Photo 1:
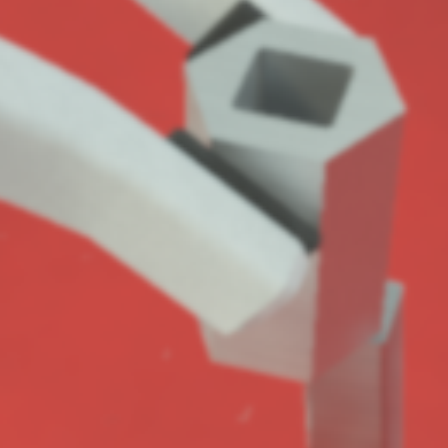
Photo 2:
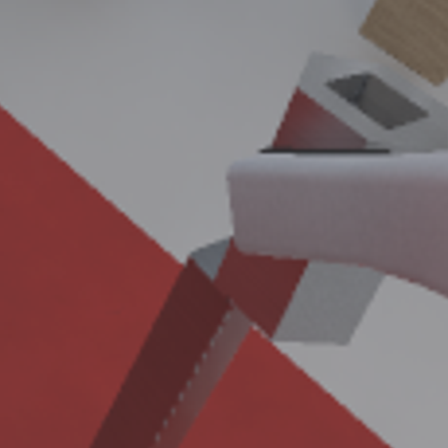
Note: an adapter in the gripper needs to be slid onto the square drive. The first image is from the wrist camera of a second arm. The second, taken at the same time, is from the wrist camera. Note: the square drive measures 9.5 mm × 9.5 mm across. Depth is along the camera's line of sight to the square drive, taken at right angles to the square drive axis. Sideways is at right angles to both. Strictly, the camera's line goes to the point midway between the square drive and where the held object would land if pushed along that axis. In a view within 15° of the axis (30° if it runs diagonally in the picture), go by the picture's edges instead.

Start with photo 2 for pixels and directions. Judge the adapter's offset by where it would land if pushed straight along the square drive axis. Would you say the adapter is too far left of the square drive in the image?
No
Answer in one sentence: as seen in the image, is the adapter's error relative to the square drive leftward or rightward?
Its error is rightward.
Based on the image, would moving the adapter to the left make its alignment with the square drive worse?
No
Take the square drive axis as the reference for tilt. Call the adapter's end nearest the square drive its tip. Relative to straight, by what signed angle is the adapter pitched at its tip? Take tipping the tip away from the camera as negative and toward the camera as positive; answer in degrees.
+2°
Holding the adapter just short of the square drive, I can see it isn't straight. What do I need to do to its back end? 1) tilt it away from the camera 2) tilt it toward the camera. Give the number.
2
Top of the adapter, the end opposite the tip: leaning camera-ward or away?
Away
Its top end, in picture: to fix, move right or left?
right
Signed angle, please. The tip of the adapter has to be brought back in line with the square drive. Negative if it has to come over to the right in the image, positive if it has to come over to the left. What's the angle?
5°
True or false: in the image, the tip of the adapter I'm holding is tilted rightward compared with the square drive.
True
